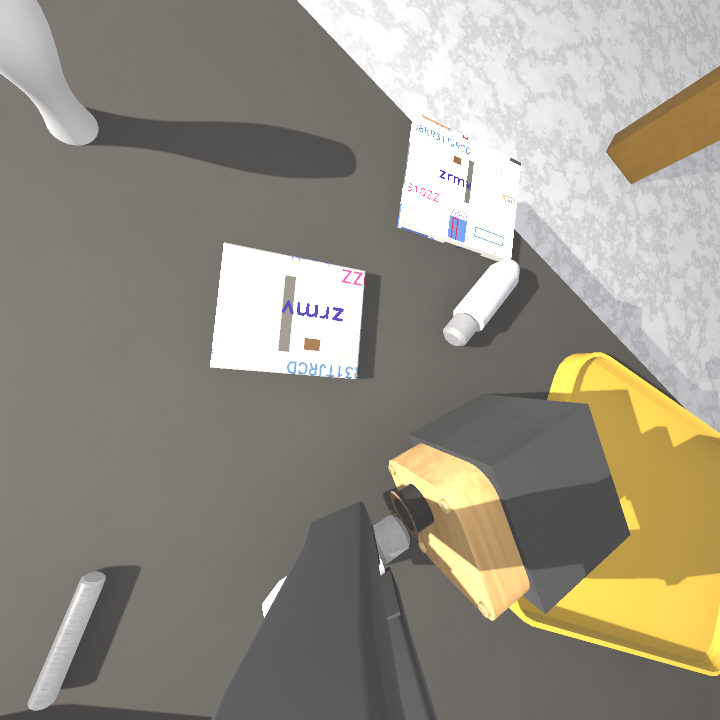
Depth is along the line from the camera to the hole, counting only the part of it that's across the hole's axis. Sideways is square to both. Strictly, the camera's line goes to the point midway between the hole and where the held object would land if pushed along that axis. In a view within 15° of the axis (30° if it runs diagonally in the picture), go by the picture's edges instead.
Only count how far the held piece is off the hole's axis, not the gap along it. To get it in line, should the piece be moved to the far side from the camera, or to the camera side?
To the camera side, 3.1 mm.
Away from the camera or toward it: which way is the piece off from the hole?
away
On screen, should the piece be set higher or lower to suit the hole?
higher
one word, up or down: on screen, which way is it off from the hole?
down
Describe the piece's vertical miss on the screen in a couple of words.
Too far down
